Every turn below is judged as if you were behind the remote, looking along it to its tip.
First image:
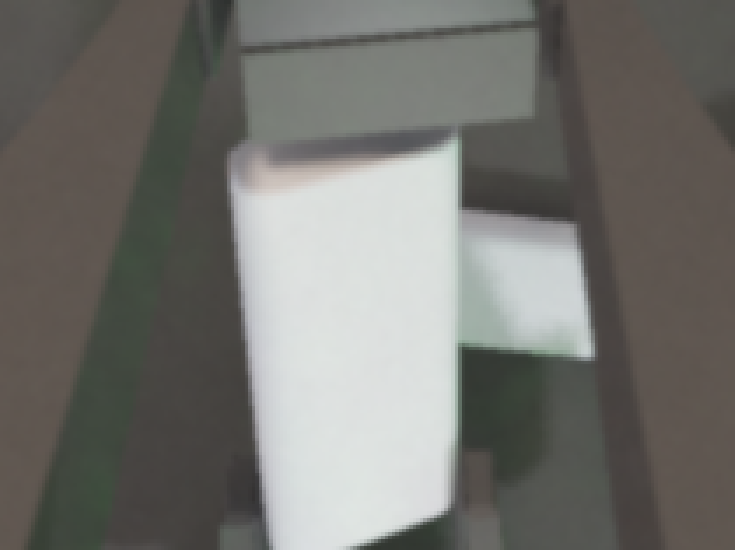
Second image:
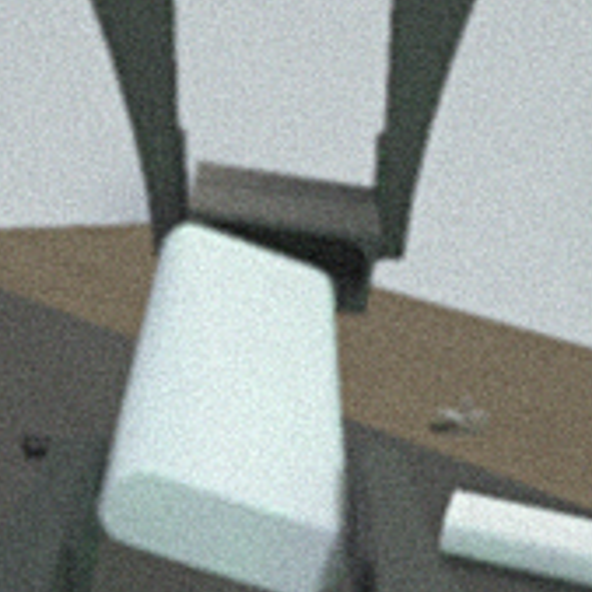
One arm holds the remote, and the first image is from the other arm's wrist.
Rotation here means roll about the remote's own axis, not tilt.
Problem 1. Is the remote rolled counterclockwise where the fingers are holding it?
no
